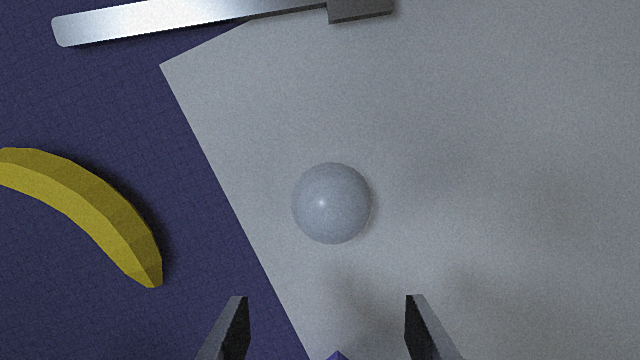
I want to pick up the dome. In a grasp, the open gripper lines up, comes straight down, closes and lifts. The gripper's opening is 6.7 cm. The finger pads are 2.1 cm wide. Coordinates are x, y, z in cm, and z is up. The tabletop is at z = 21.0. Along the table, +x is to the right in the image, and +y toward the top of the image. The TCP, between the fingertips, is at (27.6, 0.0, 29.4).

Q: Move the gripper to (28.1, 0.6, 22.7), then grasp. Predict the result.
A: It slips out of the fingers as they lift.

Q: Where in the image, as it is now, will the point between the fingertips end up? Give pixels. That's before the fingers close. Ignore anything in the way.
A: (333, 243)
